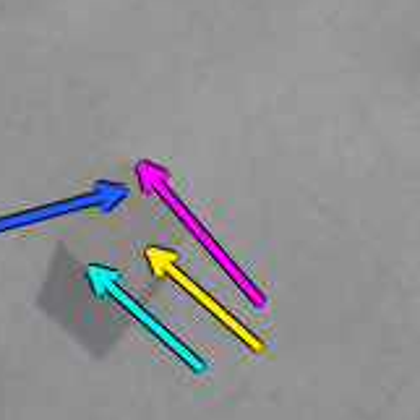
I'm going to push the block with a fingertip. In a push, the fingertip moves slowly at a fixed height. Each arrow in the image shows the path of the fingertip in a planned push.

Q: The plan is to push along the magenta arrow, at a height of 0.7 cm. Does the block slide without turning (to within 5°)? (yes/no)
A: no
